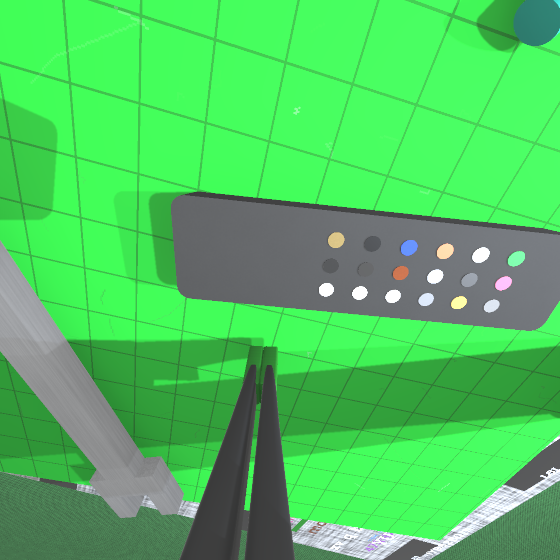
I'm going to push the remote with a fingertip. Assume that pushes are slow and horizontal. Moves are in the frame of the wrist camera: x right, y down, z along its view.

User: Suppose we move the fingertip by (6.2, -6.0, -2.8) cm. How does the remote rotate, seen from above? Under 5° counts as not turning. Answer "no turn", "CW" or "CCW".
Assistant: no turn
